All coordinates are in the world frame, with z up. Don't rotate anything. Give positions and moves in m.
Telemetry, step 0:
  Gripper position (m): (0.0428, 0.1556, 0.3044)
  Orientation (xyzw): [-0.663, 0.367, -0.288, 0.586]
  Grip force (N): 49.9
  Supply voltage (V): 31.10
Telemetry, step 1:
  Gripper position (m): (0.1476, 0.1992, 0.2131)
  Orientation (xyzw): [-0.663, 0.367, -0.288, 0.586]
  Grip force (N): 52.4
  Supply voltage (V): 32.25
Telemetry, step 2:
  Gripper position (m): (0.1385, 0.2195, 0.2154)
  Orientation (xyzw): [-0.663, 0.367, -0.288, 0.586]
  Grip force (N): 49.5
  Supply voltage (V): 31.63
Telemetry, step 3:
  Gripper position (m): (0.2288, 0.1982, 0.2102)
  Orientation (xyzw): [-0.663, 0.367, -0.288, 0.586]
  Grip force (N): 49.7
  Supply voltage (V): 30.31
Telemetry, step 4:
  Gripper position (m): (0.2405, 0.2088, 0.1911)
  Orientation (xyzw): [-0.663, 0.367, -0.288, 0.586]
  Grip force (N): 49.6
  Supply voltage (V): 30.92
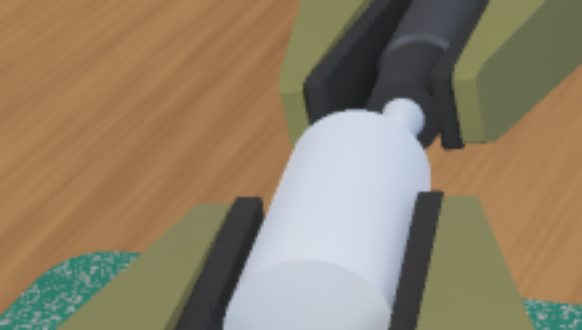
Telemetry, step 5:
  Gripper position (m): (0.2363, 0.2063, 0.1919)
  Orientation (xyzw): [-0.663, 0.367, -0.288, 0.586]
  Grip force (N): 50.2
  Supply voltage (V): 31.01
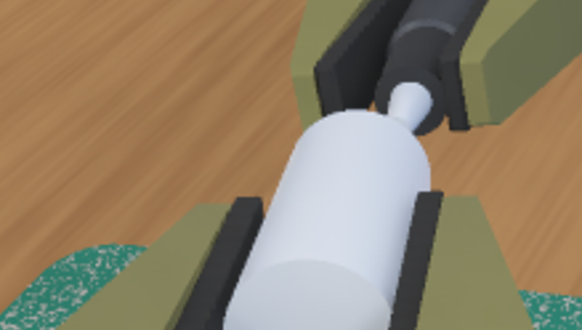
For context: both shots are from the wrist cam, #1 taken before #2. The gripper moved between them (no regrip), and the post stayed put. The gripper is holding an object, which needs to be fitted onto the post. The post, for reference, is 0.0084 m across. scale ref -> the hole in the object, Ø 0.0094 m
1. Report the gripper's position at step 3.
(0.2288, 0.1982, 0.2102)
